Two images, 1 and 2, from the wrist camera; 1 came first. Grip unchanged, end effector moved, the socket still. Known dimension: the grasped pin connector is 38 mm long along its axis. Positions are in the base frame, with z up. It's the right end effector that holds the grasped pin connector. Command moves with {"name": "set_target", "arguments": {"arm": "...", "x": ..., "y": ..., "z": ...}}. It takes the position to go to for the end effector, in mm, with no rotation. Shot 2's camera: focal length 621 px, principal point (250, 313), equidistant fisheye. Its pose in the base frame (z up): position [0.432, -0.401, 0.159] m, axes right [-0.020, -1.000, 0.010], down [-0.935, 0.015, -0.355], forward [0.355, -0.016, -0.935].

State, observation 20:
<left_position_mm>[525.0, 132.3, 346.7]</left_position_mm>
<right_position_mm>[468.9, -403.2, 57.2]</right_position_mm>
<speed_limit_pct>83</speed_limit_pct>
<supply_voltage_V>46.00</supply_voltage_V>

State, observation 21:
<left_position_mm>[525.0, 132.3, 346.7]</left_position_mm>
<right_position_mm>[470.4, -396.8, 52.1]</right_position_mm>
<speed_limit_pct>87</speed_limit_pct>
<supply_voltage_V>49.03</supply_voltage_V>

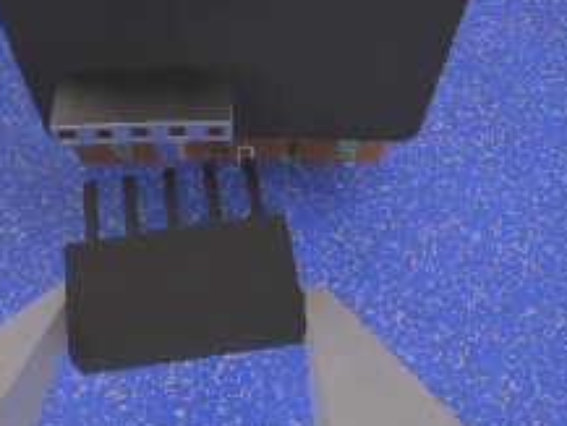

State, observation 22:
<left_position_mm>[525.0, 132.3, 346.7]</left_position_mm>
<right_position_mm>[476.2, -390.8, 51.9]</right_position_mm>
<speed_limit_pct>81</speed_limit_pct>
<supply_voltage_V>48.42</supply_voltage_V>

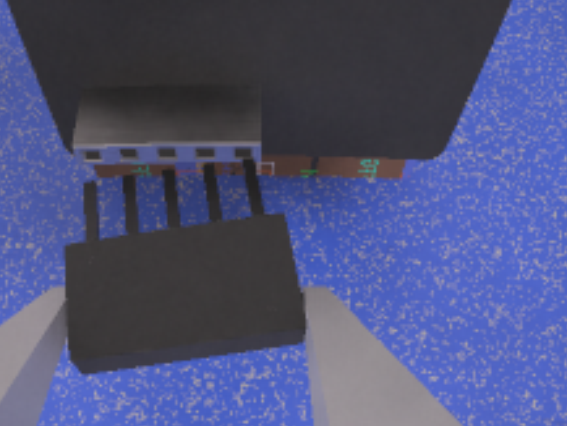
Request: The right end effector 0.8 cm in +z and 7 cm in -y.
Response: {"name": "set_target", "arguments": {"arm": "right", "x": 476.2, "y": -460.8, "z": 59.9}}
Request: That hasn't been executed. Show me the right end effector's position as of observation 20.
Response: [468.9, -403.2, 57.2]
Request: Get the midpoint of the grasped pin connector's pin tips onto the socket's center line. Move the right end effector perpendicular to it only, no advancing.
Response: {"name": "set_target", "arguments": {"arm": "right", "x": 476.2, "y": -389.8, "z": 50.1}}
